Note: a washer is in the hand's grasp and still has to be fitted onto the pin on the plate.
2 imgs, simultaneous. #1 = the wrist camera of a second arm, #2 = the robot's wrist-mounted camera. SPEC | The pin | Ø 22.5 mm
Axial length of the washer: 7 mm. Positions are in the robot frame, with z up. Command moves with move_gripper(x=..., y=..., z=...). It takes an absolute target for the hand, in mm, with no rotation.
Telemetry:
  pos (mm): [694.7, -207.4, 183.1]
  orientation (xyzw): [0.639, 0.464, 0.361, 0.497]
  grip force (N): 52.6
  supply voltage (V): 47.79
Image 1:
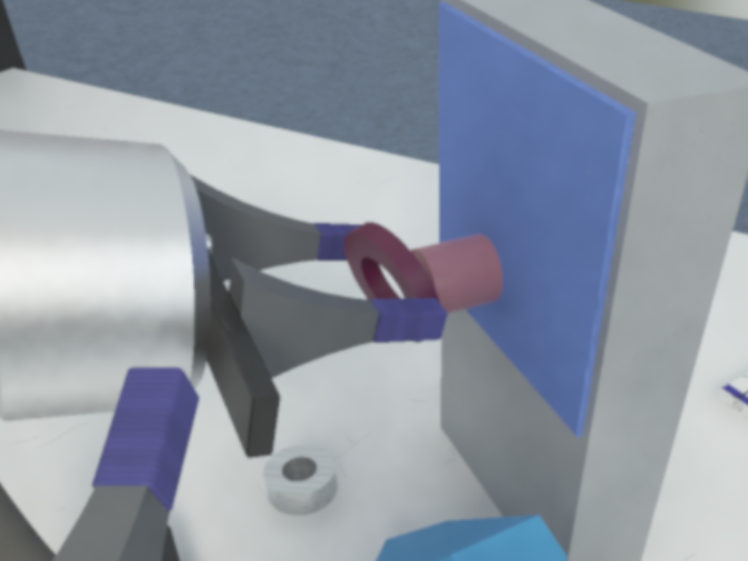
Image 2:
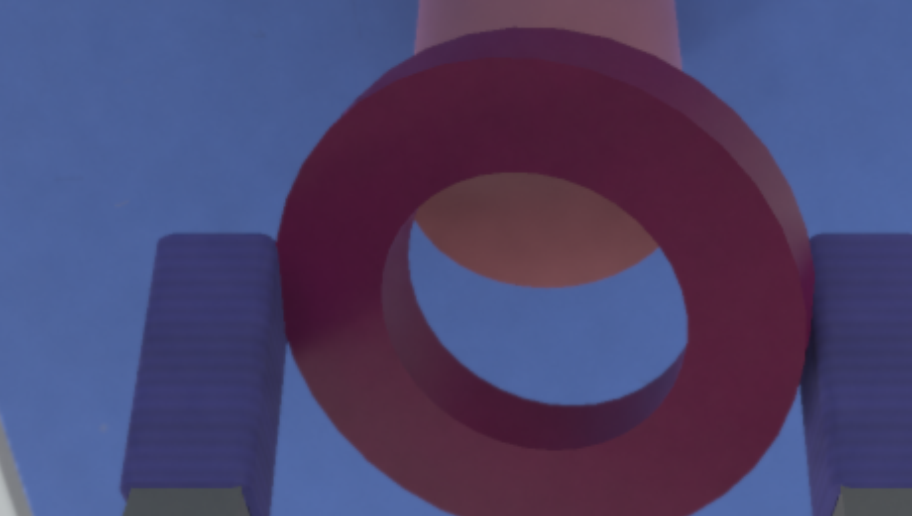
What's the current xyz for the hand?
[694.7, -207.4, 183.1]
